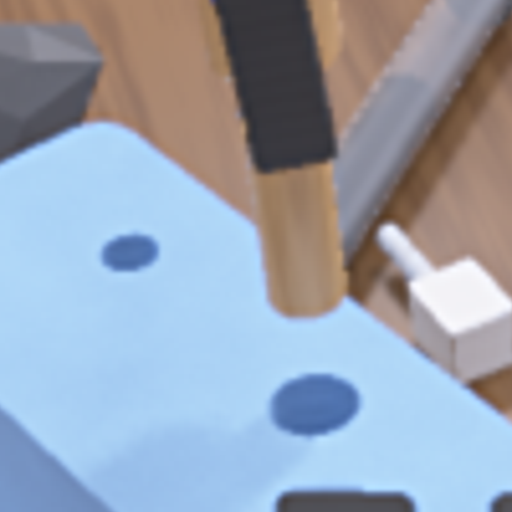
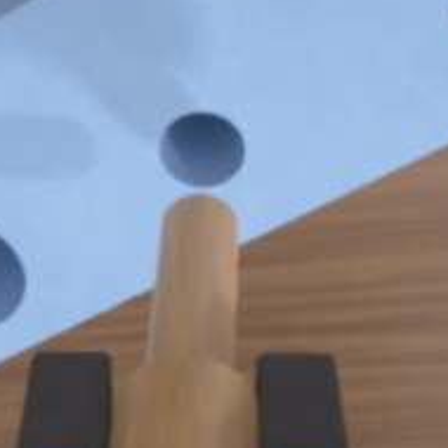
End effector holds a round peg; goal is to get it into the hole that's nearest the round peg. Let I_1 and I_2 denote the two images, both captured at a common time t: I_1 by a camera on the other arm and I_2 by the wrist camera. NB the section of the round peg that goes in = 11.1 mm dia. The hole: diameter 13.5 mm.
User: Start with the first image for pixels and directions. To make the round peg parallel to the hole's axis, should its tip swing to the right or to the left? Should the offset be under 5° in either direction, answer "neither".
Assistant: neither
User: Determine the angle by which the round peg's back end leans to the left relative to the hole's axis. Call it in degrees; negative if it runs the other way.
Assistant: 0
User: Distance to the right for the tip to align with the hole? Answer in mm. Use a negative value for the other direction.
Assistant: -1.0
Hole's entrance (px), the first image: (314,404)
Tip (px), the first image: (306,294)
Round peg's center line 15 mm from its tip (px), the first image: (295,208)
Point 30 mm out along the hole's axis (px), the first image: (291,241)
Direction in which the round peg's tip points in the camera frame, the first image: [0.05, 0.72, 0.69]
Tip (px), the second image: (199,226)
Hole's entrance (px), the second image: (202,150)
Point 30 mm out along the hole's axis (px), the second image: (194,258)
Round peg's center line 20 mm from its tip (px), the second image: (194,308)
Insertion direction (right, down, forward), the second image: [0.03, -0.60, 0.80]
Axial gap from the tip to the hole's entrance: 20.2 mm
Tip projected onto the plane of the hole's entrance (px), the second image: (204,156)
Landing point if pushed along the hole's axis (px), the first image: (321,401)
